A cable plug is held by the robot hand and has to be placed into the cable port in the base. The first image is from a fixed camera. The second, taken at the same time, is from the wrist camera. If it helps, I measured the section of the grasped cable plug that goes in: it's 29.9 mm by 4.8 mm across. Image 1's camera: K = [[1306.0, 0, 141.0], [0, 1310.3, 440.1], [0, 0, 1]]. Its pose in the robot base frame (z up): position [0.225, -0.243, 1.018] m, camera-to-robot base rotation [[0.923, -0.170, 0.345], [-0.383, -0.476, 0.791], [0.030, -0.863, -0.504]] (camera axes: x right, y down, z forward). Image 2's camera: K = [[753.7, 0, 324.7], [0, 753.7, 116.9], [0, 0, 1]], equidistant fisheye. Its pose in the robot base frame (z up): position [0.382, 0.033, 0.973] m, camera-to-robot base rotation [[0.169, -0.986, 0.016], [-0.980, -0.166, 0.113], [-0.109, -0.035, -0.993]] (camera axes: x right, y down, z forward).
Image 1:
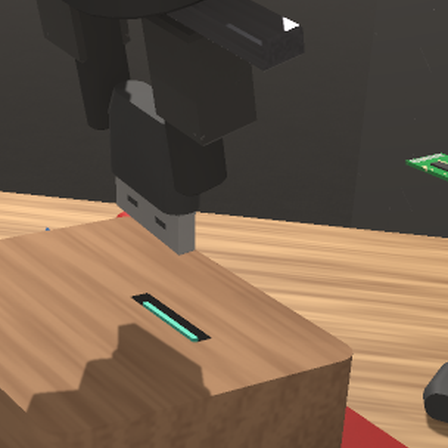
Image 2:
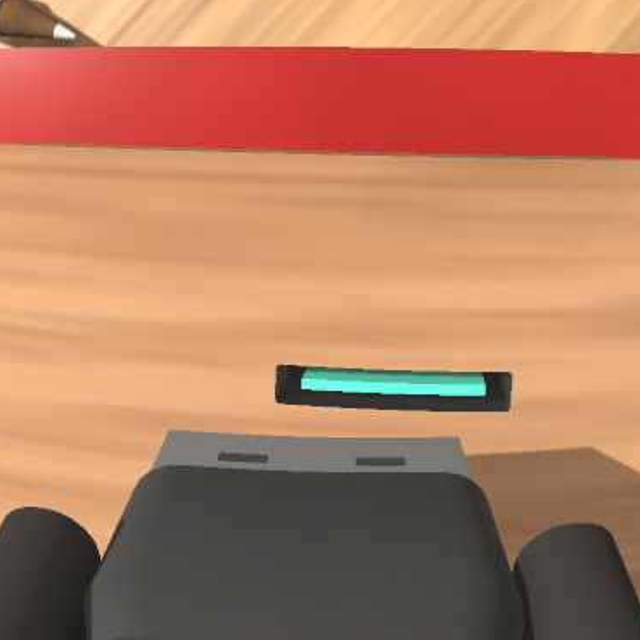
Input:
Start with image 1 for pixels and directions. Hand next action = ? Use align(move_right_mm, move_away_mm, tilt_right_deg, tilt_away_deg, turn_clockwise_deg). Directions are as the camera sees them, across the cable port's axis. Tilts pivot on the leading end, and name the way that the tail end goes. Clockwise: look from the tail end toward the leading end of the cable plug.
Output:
align(4.6, -6.2, 3, 8, 0)
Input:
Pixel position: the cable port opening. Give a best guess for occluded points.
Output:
(169, 316)
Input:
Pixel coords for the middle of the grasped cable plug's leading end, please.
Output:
(154, 227)
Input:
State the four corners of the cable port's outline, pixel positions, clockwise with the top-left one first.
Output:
(129, 296), (147, 292), (212, 338), (193, 343)
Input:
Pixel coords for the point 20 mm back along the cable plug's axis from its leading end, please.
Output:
(153, 153)
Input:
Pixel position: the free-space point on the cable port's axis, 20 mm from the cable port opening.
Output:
(173, 242)
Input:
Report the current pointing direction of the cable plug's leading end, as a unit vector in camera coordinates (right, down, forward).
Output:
[0.02, 0.78, 0.62]
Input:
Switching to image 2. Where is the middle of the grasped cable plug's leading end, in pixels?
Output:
(312, 455)
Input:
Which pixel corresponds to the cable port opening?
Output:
(393, 390)
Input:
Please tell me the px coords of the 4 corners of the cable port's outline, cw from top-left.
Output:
(275, 364), (512, 371), (509, 412), (275, 403)
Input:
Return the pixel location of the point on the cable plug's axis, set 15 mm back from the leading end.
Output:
(307, 540)
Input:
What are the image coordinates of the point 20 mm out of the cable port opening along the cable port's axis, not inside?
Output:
(388, 450)
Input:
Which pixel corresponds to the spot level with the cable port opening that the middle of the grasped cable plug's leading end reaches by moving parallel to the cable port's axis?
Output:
(333, 391)
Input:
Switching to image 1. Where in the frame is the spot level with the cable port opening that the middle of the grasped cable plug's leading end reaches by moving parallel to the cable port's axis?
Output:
(152, 305)
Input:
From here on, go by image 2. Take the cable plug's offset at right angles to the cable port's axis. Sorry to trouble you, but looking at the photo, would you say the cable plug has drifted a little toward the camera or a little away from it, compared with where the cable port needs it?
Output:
away
